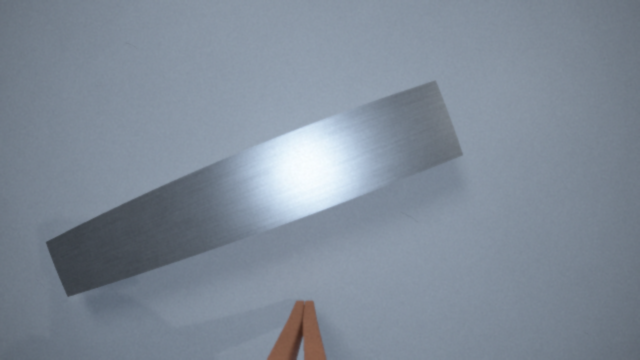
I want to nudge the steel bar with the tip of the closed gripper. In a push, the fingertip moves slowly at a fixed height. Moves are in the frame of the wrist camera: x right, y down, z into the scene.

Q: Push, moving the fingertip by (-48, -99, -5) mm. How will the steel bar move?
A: It slides, and turns counterclockwise by about 30° (seen from above).

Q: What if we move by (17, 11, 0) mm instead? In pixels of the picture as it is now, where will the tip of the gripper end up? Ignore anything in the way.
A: (339, 330)

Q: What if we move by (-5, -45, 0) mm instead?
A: (293, 220)

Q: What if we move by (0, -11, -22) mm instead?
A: (301, 308)

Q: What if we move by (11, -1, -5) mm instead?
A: (328, 313)
